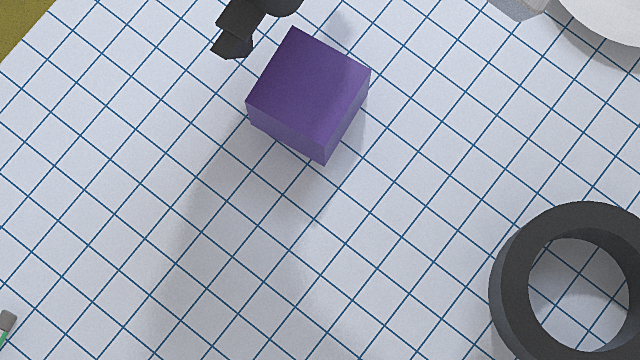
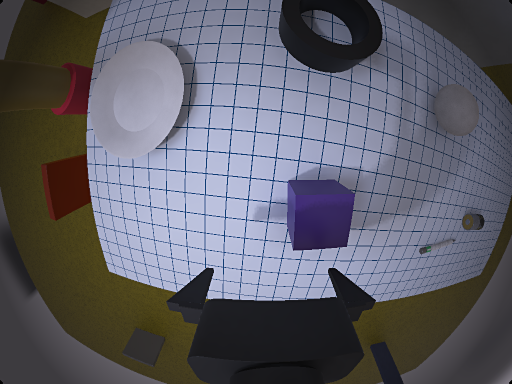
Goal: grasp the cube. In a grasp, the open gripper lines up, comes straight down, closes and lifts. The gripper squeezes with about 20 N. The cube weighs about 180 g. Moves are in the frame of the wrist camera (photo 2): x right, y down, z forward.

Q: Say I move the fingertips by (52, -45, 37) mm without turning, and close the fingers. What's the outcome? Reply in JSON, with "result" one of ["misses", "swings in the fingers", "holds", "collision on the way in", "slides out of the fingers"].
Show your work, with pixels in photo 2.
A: Open fingertips: (267, 217) and (359, 216)
Their height above the table: 31 mm
Way in: clear.
The fingers overlap it by 27 mm from their tips.
Width at the pads: 57 mm
Once gripped, the pads press on it head-on.
Weight: about 180 g
Center of mass: (316, 212), 6 mm horizontally from the middle of where it's gripped
The pads can hold that.
Answer: {"result": "holds"}

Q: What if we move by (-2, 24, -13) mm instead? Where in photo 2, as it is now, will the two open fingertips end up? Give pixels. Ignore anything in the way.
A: (210, 298) and (327, 298)

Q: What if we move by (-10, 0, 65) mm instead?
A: (216, 250) and (302, 251)

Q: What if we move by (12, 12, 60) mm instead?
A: (233, 260) and (319, 260)

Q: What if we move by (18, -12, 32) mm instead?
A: (235, 248) and (333, 247)

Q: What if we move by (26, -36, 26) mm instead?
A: (242, 228) and (343, 227)

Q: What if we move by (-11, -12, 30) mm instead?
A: (209, 248) and (309, 250)

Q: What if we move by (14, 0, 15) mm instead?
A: (230, 265) and (335, 263)
